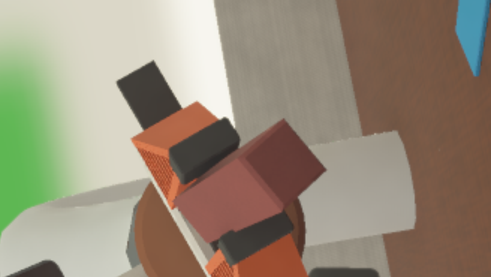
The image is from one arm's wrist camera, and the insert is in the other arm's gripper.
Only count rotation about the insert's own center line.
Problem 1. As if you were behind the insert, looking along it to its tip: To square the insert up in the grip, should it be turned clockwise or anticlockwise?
Anticlockwise
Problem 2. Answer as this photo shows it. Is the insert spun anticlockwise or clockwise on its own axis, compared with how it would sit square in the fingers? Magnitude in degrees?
12.7 degrees anticlockwise
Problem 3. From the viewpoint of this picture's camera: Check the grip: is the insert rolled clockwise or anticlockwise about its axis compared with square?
Anticlockwise
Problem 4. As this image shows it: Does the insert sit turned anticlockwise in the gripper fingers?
Yes
